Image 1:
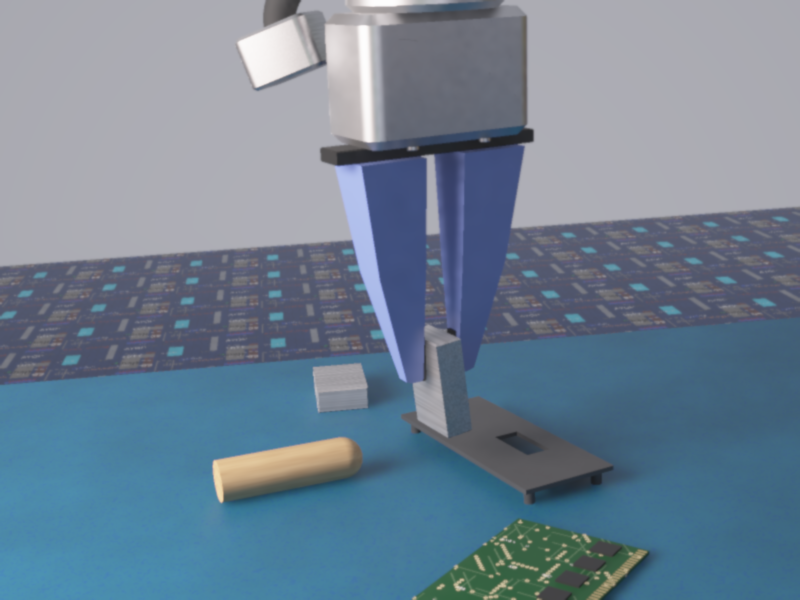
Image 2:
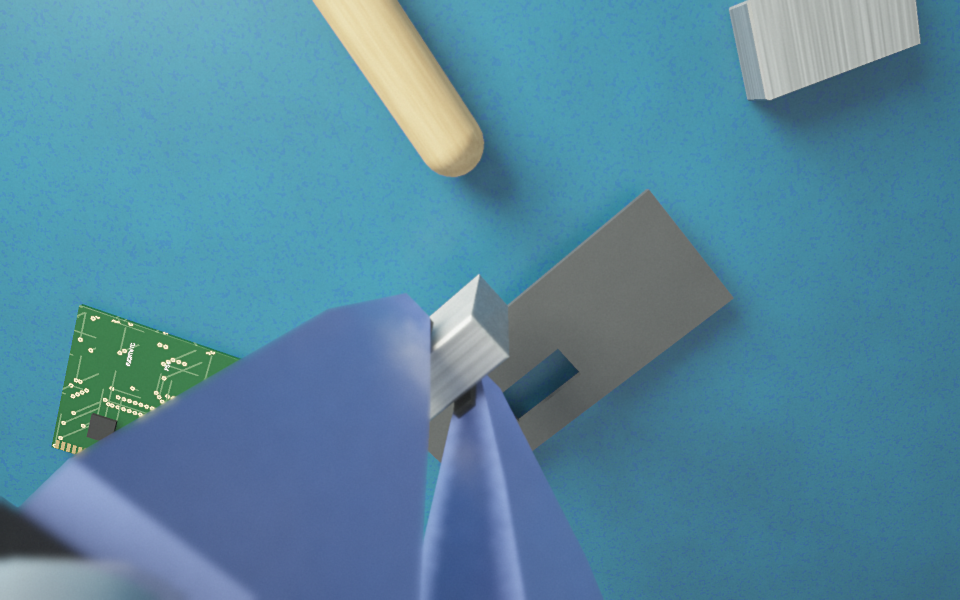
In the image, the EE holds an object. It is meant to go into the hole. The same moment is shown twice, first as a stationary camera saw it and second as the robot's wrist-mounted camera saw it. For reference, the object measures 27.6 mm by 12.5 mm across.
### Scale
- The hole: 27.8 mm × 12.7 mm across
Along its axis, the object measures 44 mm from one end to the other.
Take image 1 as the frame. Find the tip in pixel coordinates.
[444, 425]
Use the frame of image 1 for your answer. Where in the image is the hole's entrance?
[521, 443]
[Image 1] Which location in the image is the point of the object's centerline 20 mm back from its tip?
[439, 385]
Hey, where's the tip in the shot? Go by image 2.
[458, 319]
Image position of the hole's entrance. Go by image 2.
[538, 386]
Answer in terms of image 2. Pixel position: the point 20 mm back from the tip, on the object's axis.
[452, 341]
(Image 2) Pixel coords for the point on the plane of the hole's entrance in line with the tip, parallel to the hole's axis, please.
[459, 300]
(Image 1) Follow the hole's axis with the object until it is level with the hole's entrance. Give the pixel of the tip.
[446, 461]
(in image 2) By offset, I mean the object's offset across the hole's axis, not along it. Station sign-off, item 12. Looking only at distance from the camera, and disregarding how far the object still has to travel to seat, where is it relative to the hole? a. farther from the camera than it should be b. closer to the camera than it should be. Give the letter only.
b
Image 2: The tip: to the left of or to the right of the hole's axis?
Left
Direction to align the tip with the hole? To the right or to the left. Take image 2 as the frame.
Right
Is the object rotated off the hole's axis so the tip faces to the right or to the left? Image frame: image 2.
Right
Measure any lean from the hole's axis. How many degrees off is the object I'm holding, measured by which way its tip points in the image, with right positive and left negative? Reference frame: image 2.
3°
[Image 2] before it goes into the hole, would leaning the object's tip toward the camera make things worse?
no
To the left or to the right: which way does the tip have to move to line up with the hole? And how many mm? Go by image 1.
Right, 35.5 mm
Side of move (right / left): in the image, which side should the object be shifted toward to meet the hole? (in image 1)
Right
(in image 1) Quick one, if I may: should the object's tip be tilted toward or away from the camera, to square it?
Toward
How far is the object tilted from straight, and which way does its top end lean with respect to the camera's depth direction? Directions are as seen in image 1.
3 degrees, top end toward the camera
